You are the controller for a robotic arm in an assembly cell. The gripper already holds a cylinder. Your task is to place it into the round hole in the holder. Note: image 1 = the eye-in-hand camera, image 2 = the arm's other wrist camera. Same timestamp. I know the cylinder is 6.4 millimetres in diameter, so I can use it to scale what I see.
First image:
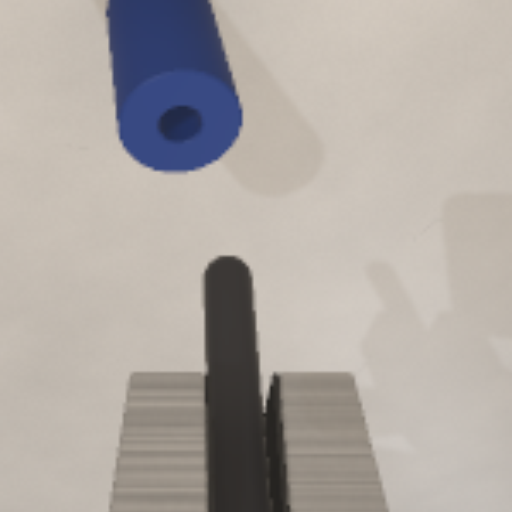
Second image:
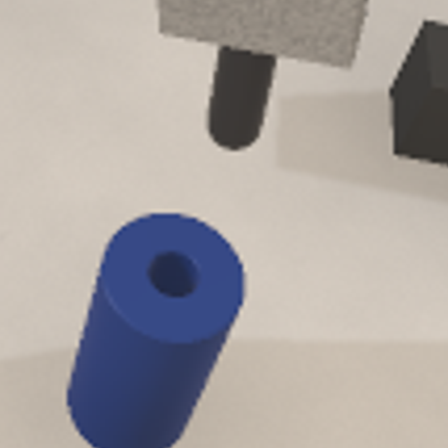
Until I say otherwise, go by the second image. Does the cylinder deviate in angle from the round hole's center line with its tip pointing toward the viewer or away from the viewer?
Toward
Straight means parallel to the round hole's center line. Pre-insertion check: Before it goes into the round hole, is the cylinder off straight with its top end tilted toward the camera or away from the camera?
Its top end is tilted 6° away from the camera.
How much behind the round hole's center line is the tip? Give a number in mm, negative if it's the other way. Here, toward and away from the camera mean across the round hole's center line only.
-2.4
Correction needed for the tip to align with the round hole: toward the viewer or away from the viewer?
Away
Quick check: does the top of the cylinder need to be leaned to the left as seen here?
No.
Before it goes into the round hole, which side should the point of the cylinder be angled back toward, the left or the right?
It should be angled back toward the left.
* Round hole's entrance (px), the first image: (180, 125)
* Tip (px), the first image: (226, 260)
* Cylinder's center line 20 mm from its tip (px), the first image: (234, 396)
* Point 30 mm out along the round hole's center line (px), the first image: (206, 256)
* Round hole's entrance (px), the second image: (174, 273)
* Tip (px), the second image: (230, 142)
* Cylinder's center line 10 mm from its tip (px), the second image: (243, 75)
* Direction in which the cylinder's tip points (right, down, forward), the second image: [-0.13, 0.81, 0.57]
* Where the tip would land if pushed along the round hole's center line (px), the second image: (176, 290)
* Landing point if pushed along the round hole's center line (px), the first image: (195, 119)
